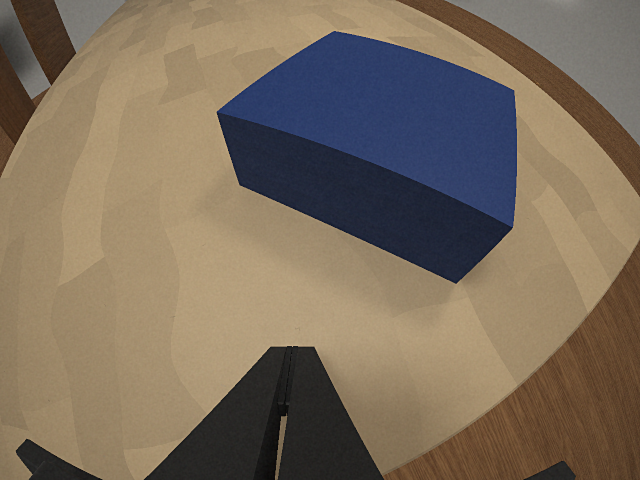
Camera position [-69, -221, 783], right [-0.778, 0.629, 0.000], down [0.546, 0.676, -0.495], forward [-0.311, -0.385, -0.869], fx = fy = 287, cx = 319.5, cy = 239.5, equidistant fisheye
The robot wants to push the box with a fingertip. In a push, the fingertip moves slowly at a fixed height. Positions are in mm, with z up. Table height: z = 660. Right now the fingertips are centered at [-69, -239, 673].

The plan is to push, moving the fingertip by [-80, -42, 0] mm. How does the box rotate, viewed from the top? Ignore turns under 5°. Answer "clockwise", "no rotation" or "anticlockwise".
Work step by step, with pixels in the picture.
The push goes from [292, 351] to [370, 181].
In the picture, it goes mostly up.
The center of mass is at [389, 125]. Projected to the push's height, it's at [385, 143].
The push's line passes through the center of mass.
Pushing up, through the center of mass, slides it with almost no turn.
Answer: no rotation

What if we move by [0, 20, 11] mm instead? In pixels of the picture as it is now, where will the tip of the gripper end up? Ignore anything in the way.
[327, 393]
